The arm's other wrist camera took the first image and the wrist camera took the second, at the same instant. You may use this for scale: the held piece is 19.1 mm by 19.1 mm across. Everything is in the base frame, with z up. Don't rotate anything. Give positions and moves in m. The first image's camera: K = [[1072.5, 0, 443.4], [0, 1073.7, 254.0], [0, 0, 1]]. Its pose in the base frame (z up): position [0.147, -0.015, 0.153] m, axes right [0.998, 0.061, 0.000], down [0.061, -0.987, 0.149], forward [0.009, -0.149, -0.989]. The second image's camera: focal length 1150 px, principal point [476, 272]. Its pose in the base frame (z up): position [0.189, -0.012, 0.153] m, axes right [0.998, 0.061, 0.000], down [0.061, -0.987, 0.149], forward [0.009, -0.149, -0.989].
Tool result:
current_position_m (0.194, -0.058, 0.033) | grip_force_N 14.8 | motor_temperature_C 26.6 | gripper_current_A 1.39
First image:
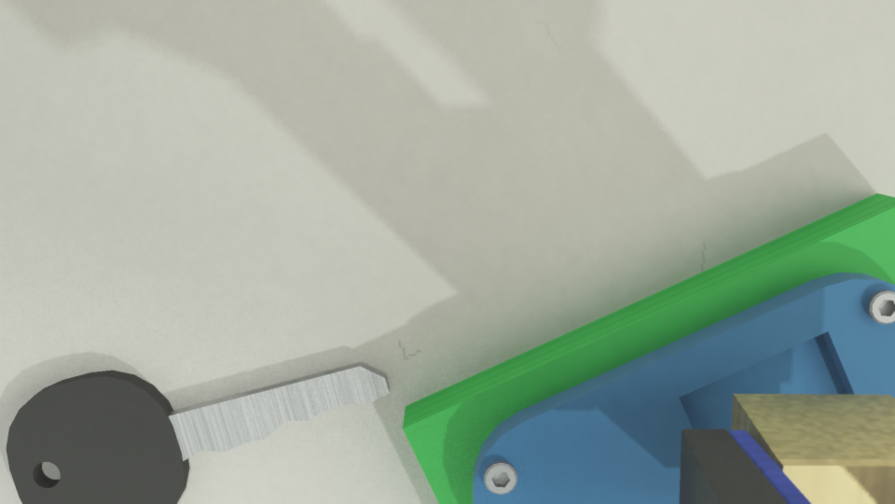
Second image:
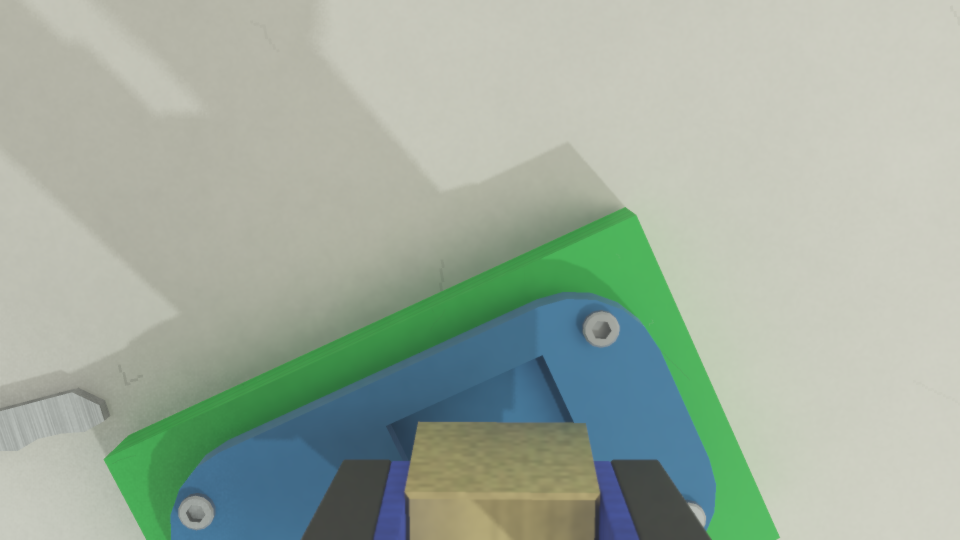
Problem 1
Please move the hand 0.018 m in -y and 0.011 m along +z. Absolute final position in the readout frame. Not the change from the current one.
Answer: (0.194, -0.076, 0.044)

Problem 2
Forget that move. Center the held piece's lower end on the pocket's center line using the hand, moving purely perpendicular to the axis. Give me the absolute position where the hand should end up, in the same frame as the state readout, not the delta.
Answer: (0.194, -0.057, 0.033)
